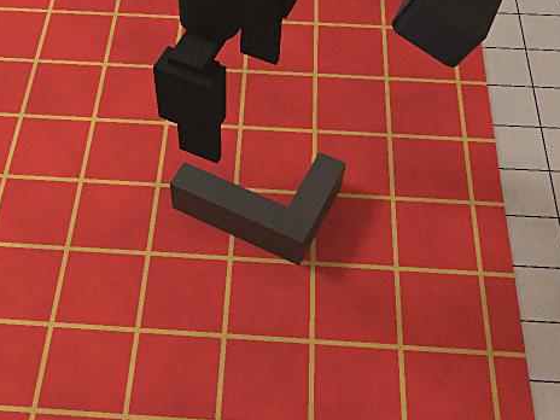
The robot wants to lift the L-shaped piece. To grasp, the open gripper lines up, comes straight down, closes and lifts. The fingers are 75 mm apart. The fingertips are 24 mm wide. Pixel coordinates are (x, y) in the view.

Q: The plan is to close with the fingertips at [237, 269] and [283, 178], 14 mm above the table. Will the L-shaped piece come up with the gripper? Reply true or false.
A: true
